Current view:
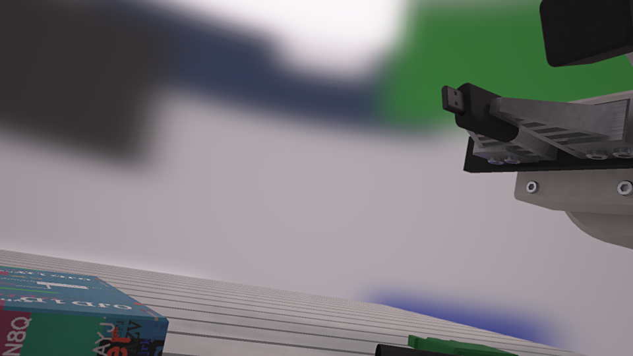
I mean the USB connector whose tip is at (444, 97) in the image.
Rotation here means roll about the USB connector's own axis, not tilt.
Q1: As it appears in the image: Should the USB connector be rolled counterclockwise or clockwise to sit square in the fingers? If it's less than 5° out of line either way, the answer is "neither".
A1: Clockwise

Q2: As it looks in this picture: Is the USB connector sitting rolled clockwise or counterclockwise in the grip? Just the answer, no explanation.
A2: Counterclockwise

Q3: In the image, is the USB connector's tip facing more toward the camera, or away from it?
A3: Toward
